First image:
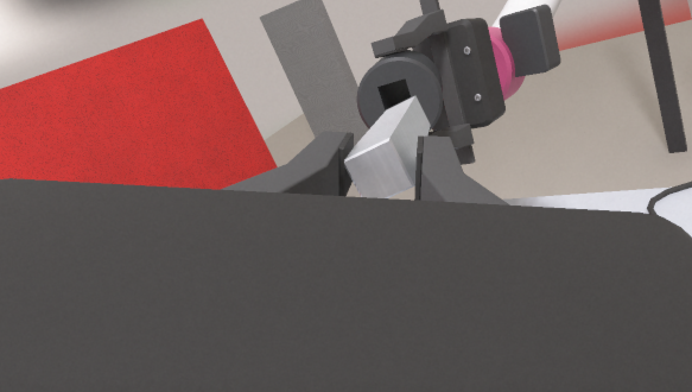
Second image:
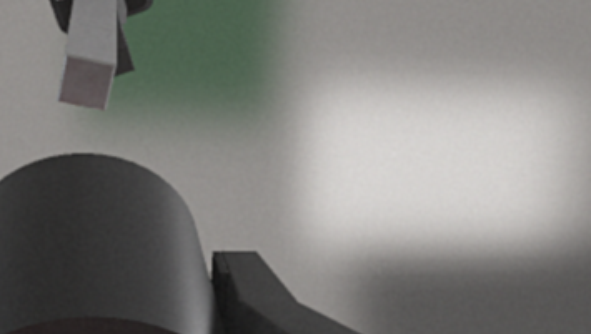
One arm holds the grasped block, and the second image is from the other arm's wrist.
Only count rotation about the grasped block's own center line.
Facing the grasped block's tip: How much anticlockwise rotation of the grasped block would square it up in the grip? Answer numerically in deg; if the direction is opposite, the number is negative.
29
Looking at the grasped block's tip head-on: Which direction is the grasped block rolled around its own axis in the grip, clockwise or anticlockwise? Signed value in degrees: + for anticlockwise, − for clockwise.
-29
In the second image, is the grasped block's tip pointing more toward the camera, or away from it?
toward
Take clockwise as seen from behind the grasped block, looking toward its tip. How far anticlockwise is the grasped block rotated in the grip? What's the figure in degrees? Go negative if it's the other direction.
29
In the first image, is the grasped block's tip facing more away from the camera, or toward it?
away
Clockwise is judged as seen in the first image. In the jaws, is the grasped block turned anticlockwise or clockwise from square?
anticlockwise
